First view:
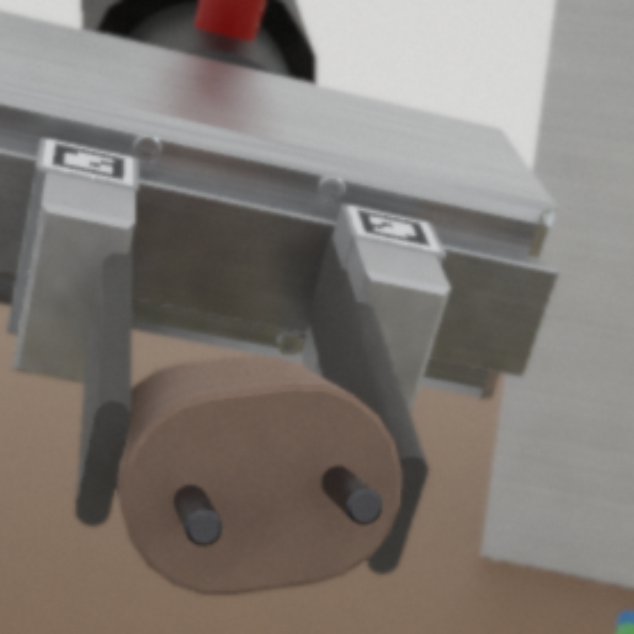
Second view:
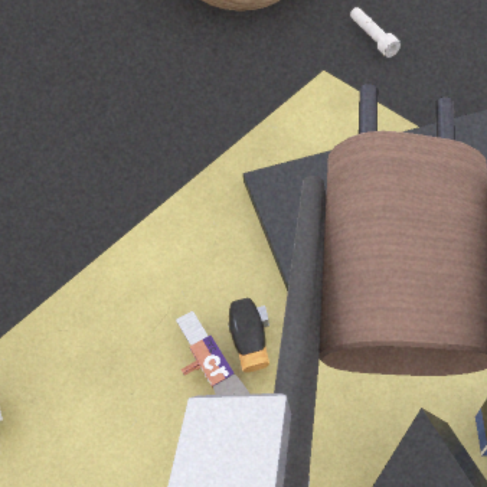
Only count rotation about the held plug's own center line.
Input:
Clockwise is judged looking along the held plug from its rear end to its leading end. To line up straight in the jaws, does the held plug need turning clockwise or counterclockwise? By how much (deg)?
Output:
17.4 deg counterclockwise
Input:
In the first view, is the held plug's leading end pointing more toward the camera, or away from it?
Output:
Toward
